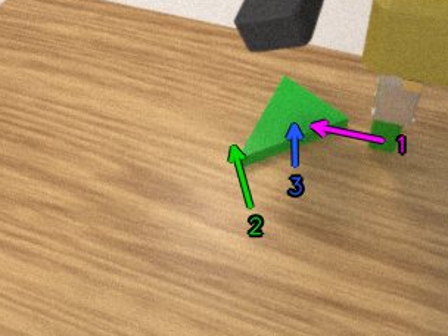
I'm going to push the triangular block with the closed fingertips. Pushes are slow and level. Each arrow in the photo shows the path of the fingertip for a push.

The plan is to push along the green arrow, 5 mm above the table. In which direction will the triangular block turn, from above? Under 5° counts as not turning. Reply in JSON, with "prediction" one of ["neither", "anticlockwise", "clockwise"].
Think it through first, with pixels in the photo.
The push goes from (250, 206) to (233, 147).
In the photo, it goes mostly up.
The center of mass is at (290, 120).
The push's line passes left of the center of mass.
Pushing up, left of the center of mass, turns it clockwise.
Answer: {"prediction": "clockwise"}
